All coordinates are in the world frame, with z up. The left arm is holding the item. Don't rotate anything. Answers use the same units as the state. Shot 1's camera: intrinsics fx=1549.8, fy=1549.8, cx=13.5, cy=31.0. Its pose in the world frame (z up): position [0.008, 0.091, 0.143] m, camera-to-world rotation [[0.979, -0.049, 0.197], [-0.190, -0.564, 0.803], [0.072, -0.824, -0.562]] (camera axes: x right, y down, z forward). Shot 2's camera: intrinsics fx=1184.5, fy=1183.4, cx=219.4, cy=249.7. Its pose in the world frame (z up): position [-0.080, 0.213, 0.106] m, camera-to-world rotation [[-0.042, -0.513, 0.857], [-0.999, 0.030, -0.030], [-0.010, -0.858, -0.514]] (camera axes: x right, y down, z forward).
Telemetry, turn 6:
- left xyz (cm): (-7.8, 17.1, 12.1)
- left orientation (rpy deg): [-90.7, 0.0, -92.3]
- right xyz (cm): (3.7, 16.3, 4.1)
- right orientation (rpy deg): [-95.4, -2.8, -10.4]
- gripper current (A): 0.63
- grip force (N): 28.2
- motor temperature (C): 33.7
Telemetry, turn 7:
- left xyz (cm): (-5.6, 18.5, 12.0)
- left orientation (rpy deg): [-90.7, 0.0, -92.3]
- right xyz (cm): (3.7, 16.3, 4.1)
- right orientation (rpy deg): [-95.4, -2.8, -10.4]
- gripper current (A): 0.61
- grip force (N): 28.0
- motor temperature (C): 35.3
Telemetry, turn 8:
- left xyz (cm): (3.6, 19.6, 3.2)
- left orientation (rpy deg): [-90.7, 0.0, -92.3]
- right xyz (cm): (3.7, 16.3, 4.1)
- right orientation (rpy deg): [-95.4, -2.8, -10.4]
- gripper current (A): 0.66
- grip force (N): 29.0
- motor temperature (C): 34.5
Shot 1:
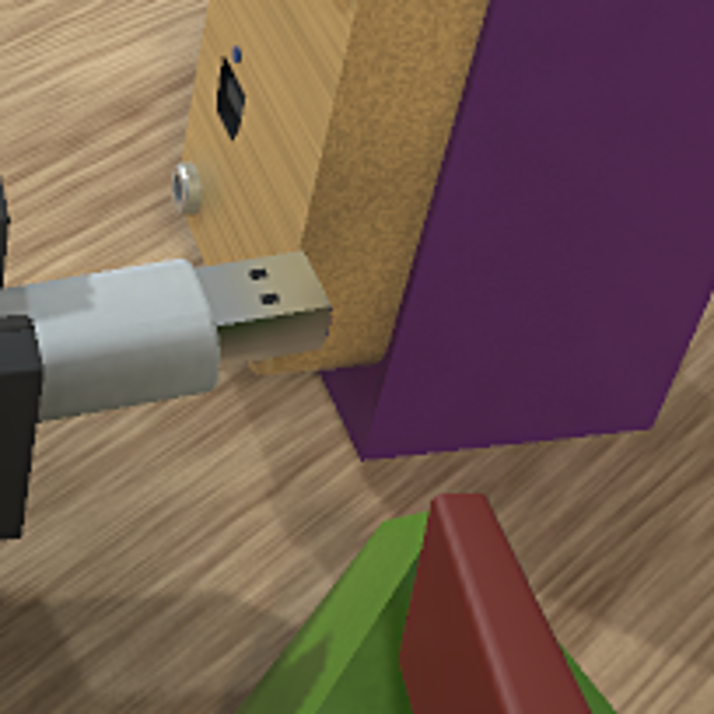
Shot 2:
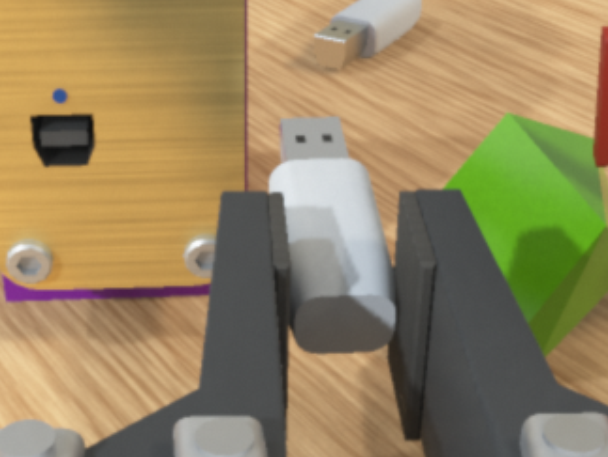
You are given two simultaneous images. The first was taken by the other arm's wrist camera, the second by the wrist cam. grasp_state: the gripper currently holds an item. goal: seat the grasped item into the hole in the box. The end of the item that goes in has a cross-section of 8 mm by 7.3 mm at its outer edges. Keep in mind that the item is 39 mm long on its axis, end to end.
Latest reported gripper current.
0.66 A
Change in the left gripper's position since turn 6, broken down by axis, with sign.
(11.4, 2.5, -8.9)
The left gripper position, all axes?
(3.6, 19.6, 3.2)
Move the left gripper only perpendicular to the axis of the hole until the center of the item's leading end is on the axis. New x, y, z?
(3.6, 23.0, 3.2)
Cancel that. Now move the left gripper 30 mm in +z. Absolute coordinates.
(3.6, 19.6, 6.2)
